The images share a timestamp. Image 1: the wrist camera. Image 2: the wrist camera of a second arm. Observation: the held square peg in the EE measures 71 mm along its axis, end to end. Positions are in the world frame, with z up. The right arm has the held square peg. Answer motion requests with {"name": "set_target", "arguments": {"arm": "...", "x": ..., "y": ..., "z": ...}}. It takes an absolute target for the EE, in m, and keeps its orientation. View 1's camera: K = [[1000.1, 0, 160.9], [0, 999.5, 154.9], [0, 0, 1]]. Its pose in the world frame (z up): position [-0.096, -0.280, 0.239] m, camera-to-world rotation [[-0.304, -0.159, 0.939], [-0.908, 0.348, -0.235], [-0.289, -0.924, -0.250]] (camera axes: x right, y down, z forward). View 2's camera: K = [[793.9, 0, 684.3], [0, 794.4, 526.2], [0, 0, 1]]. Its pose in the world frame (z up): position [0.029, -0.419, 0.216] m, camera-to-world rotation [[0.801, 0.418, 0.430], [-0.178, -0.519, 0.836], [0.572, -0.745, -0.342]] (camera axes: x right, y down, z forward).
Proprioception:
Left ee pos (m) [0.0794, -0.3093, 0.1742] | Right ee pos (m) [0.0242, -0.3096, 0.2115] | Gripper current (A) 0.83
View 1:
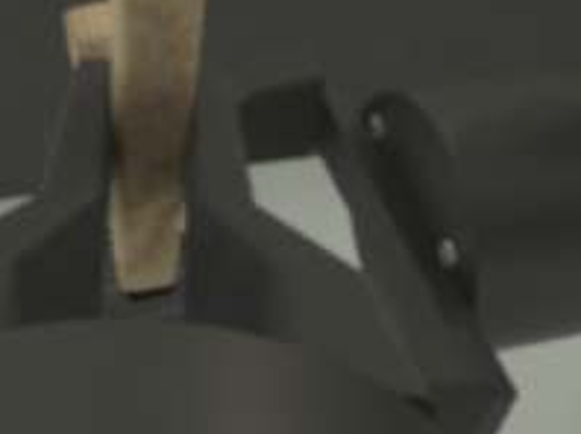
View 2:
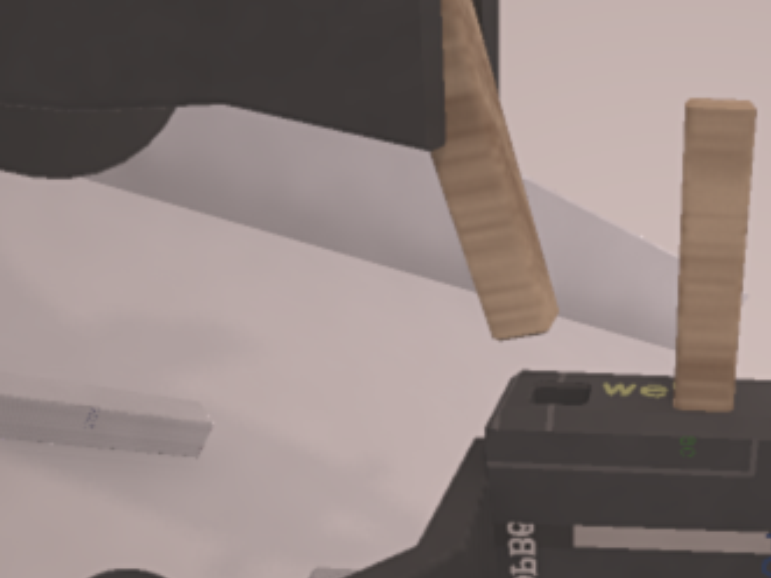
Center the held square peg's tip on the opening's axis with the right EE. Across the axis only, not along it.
{"name": "set_target", "arguments": {"arm": "right", "x": 0.0276, "y": -0.3113, "z": 0.2137}}
